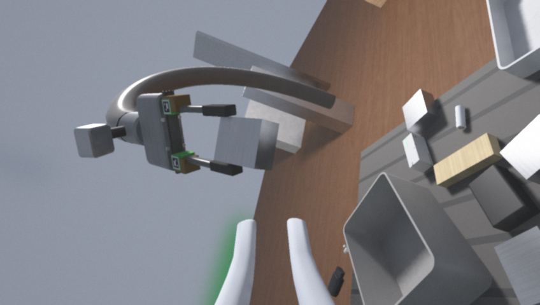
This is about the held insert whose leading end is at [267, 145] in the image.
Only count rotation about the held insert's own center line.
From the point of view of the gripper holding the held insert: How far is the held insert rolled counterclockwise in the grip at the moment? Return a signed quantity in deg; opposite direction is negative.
19.7
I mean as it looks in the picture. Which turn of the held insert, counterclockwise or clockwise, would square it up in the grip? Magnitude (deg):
counterclockwise, 19.7 degrees
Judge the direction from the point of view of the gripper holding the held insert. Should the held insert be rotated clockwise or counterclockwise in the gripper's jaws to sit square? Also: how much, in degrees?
clockwise, 19.7 degrees
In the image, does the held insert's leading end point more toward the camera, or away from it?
toward
